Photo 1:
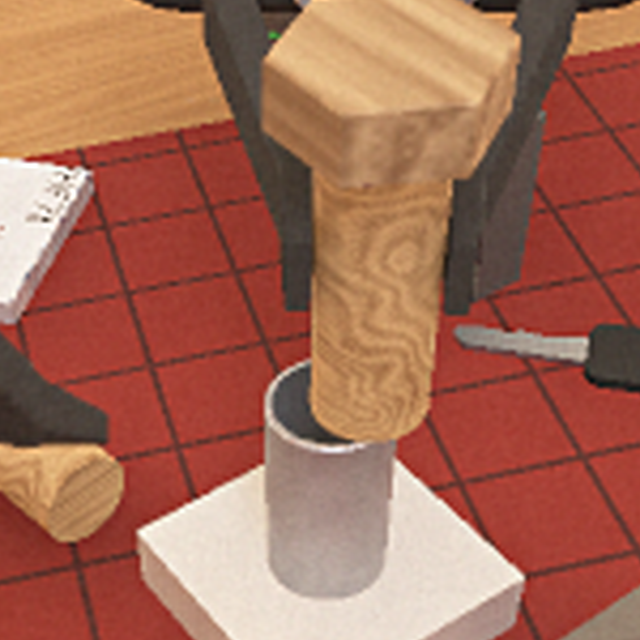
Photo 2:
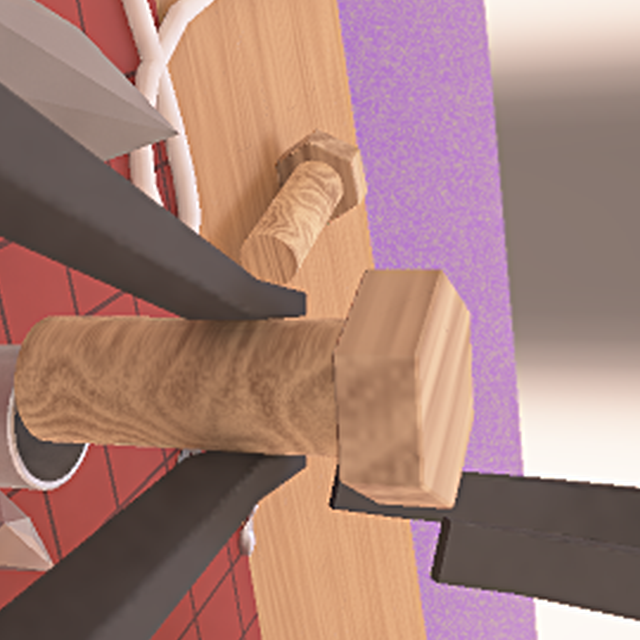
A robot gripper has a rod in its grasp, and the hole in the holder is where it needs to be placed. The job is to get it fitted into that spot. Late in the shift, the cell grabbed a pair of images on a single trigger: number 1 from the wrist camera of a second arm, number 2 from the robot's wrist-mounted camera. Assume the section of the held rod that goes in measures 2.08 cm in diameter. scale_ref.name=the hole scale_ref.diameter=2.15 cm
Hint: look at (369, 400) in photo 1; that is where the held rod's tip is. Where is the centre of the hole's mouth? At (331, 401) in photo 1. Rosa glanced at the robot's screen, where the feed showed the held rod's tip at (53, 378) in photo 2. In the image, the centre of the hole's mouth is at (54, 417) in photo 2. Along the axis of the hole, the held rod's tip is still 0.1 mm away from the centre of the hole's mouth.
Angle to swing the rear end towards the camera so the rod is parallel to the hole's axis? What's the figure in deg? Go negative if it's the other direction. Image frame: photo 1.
0

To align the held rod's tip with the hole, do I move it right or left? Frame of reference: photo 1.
Left

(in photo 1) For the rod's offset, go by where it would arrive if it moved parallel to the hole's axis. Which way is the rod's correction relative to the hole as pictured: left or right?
Left
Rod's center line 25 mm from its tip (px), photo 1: (376, 288)
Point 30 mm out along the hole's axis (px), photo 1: (336, 265)
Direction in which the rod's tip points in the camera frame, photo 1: [0.06, 0.63, 0.78]
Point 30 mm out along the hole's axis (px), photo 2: (216, 425)
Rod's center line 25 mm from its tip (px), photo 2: (187, 382)
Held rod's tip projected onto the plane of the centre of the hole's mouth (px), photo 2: (52, 378)
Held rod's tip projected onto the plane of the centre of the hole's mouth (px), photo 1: (369, 401)
